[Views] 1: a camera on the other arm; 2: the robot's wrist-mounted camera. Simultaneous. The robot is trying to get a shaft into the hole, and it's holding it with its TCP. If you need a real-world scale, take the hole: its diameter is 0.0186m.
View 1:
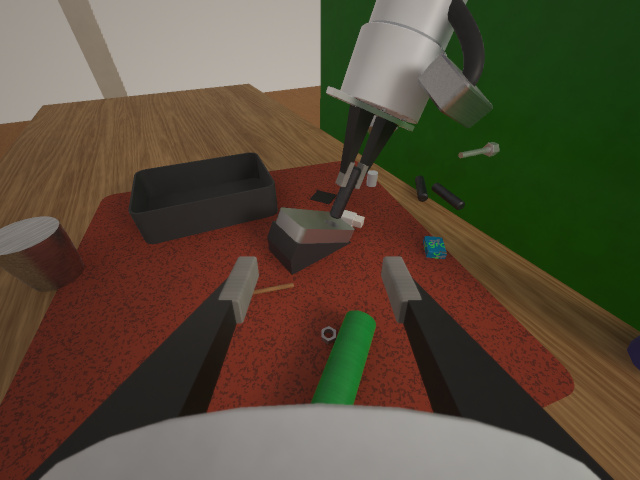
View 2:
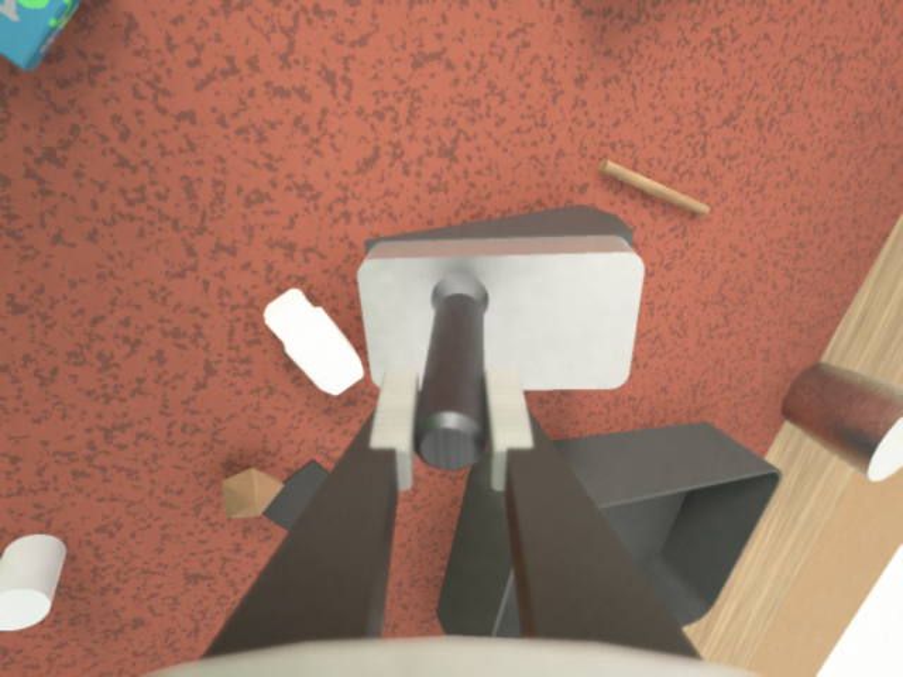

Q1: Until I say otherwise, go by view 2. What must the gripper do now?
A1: It's lined up and straight, so guide it straight in.
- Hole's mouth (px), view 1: (331, 223)
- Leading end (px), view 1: (334, 216)
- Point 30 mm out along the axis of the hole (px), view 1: (341, 200)
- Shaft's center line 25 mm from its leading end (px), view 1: (342, 197)
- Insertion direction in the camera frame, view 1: [-0.36, 0.85, 0.37]
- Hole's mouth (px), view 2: (459, 300)
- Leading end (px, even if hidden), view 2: (459, 313)
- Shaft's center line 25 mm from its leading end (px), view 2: (455, 354)
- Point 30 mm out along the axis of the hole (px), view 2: (455, 346)
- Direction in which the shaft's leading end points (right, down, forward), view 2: [0.05, -0.47, 0.88]
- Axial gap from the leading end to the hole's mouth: 9 mm
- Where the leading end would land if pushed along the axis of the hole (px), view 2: (460, 301)
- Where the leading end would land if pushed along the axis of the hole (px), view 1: (331, 223)
